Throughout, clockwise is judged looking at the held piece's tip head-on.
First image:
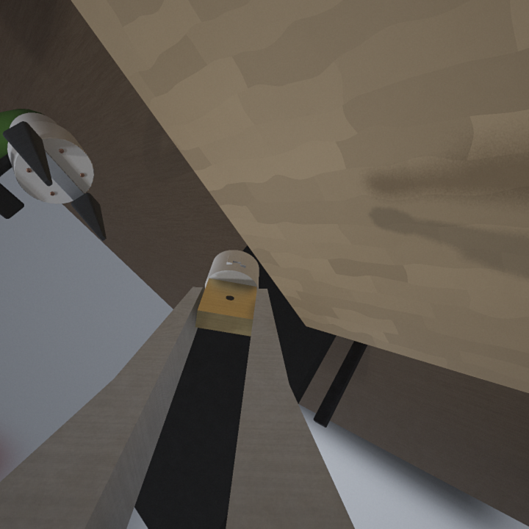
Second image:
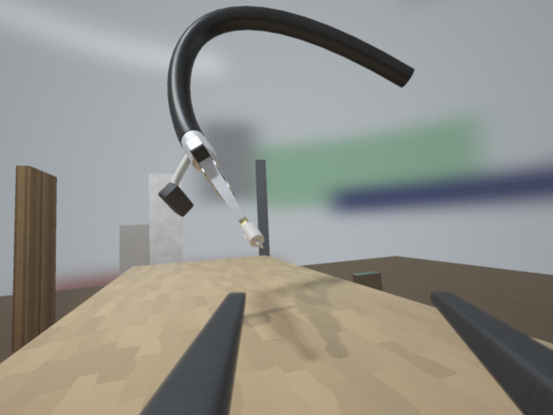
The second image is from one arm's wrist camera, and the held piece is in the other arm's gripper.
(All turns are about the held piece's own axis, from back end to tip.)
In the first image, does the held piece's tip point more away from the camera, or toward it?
away
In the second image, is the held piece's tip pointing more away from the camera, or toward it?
toward
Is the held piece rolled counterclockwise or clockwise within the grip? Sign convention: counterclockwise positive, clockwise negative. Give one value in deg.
11
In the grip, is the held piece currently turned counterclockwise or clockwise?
counterclockwise
